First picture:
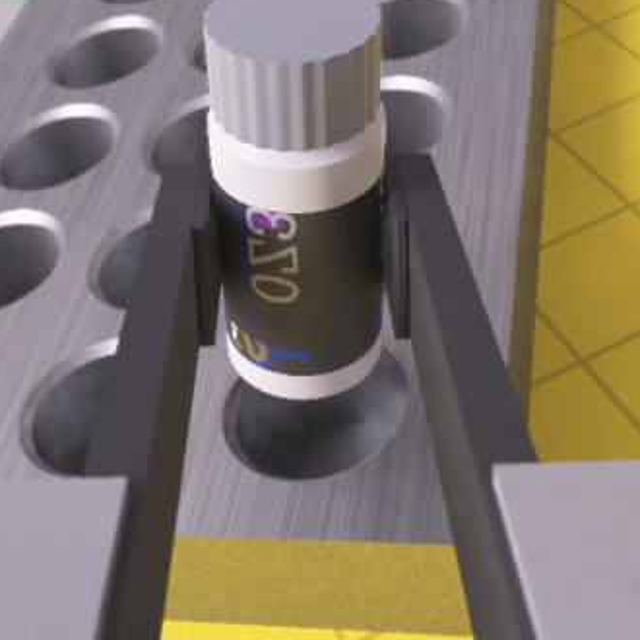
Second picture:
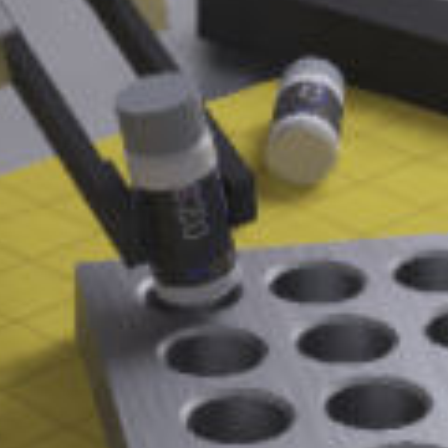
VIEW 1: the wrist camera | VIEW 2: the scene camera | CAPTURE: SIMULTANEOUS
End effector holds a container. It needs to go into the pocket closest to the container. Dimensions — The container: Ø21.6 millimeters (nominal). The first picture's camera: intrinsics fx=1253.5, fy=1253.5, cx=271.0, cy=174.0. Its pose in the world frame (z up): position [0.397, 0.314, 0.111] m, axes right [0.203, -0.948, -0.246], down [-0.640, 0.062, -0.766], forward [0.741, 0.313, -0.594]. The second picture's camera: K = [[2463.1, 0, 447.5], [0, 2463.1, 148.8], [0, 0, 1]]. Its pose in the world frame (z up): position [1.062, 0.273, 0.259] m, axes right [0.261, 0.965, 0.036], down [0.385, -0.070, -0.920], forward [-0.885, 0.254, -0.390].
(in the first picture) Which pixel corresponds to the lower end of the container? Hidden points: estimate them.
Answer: x=305, y=351
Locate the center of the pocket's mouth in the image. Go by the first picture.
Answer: x=314, y=403
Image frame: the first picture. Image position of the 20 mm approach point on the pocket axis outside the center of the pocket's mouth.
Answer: x=279, y=302
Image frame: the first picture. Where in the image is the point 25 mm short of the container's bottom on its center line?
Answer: x=299, y=216
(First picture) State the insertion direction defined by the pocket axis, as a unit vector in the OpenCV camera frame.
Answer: [0.25, 0.77, 0.59]
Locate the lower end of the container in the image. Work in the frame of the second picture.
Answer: x=199, y=286
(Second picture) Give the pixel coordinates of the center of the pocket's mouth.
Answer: x=190, y=291
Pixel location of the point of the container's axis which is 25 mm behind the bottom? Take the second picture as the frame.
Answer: x=180, y=200
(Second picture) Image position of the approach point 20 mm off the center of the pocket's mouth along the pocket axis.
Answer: x=189, y=220
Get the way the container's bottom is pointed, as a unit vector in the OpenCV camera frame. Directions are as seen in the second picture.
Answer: [0.15, 0.87, 0.47]
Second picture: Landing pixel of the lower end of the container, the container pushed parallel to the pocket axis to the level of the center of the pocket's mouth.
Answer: x=199, y=301
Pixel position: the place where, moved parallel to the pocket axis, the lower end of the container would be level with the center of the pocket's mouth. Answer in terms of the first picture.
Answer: x=311, y=371
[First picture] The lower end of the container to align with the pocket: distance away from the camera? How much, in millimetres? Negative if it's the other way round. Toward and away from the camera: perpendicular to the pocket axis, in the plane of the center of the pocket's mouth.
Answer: -6.0
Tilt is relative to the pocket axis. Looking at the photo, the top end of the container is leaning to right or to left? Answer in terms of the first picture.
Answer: right
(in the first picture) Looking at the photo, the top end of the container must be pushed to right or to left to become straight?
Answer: left
